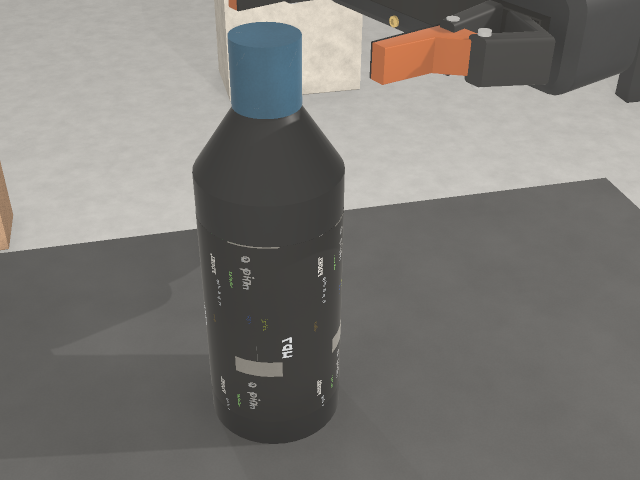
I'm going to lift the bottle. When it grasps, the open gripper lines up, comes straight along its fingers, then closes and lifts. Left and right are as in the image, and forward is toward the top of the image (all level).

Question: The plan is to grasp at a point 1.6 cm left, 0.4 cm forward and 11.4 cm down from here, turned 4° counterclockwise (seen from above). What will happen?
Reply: It's held firmly, and lifts cleanly.
